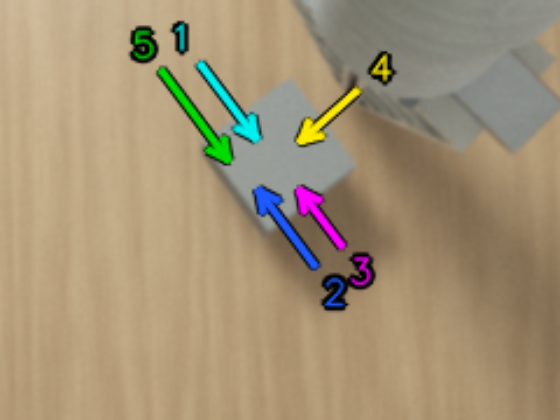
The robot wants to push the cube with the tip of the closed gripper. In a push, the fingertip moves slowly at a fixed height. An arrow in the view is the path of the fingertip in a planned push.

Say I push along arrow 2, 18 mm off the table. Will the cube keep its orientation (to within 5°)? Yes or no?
No

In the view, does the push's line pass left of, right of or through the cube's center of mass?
Left of it

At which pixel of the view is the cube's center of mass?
(276, 160)

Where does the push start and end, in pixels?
From (314, 265) to (259, 191)
